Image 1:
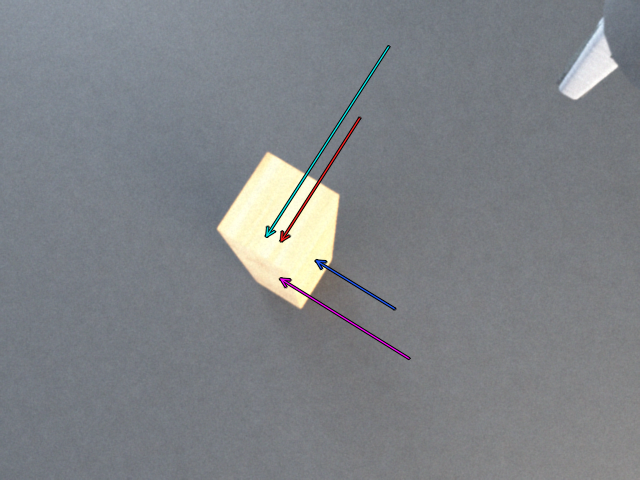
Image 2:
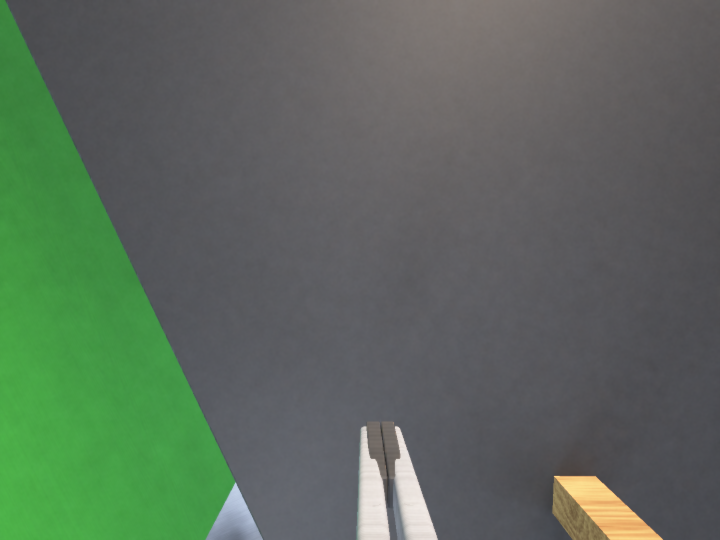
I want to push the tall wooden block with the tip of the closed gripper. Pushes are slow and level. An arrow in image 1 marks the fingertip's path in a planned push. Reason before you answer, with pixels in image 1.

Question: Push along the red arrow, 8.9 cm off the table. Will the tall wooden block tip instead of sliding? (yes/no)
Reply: Center of mass: [288, 248]
Path: [359, 118] to [281, 240]
The push is 8.9 cm up, and the edge of the base is 1.1 cm past the center of mass.
Tipping takes table friction over about 0.1, and most tables have more.
Answer: yes
